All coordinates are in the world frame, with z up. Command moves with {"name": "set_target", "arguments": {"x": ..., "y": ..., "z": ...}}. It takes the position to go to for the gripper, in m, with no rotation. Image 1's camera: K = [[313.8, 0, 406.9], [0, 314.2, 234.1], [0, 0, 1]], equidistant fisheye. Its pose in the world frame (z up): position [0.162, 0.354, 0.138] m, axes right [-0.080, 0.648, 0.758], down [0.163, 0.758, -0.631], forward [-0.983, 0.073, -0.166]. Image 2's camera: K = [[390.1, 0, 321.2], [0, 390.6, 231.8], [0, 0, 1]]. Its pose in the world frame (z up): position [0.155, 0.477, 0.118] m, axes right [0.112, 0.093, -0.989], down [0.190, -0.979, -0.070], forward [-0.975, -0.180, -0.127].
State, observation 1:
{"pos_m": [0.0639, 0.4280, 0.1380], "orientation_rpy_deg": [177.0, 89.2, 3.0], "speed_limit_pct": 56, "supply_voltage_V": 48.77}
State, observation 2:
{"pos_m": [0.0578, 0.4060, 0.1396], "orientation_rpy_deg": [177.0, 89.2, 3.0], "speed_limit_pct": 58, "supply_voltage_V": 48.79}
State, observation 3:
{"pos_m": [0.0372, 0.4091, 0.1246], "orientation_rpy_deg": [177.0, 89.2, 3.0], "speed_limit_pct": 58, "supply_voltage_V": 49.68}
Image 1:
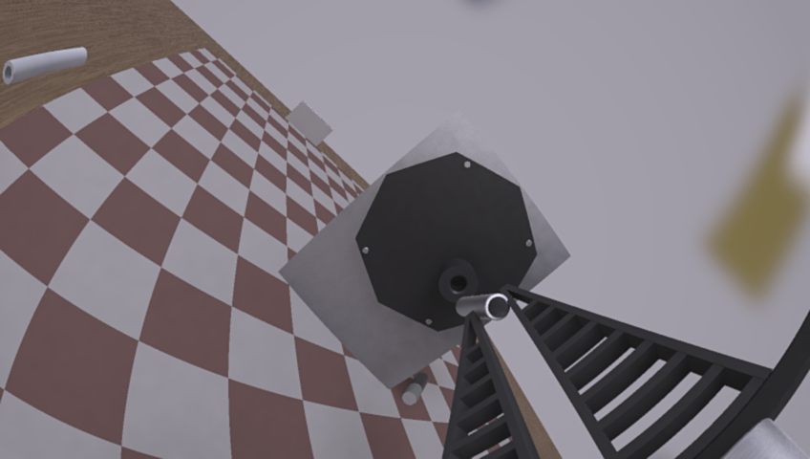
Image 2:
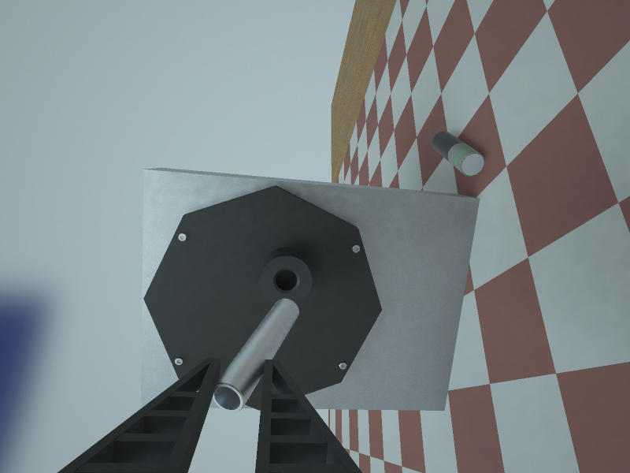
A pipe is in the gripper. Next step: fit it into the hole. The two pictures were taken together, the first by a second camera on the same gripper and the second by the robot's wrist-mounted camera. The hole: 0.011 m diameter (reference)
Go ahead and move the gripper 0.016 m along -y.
{"name": "set_target", "arguments": {"x": 0.0372, "y": 0.3931, "z": 0.1246}}
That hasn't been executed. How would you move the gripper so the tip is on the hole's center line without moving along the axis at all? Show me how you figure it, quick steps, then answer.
Now at [0.0372, 0.4091, 0.1246]
Move by [0.0000, -0.0003, -0.0008]
x: 0.0372 + 0.0000 = 0.0372
y: 0.4091 - 0.0003 = 0.4088
z: 0.1246 - 0.0008 = 0.1238
Final answer: {"name": "set_target", "arguments": {"x": 0.0372, "y": 0.4088, "z": 0.1238}}
